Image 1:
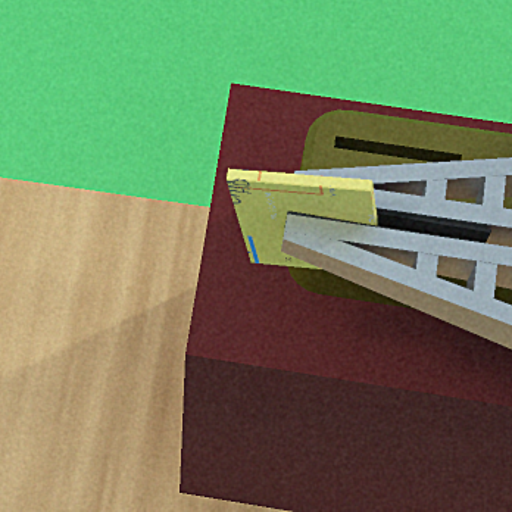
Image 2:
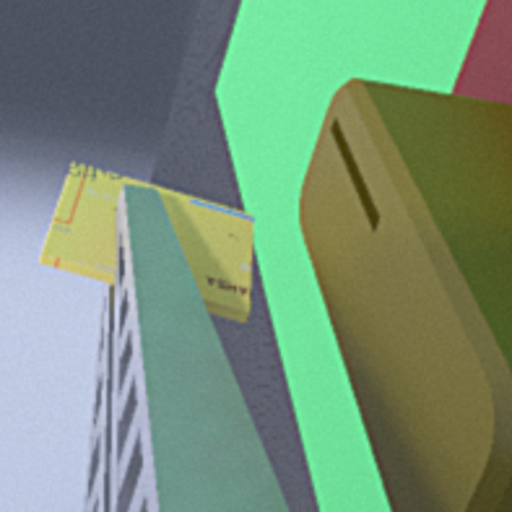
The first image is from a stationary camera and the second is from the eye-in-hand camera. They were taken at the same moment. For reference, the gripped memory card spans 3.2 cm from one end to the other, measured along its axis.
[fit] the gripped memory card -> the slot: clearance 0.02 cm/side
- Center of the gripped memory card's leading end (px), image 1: (316, 264)
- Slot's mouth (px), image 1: (398, 151)
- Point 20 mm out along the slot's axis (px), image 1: (413, 101)
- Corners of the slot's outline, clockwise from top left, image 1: (335, 135), (462, 154), (461, 166), (334, 147)
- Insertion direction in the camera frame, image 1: [0.01, 0.44, 0.90]
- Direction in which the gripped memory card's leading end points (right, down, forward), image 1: [0.19, 0.49, 0.85]
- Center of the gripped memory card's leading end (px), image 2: (250, 265)
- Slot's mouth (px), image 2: (353, 170)
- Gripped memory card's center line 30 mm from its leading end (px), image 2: (68, 212)
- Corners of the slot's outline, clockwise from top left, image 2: (335, 115), (380, 217), (374, 234), (330, 130)
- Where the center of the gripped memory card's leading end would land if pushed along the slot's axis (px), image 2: (281, 269)
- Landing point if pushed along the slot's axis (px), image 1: (314, 274)
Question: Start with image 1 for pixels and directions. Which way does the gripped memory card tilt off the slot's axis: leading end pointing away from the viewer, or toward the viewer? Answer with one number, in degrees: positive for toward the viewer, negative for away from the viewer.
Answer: 1
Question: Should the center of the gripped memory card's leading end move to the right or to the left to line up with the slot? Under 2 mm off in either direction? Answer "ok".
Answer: Right
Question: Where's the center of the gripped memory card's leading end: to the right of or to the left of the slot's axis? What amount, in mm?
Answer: Left, 8.8 mm
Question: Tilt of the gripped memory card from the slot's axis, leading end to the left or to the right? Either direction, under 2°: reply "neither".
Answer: Right
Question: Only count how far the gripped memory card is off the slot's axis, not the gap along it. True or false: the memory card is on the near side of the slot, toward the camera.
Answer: True
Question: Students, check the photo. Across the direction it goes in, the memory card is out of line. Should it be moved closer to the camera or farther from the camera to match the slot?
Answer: Farther
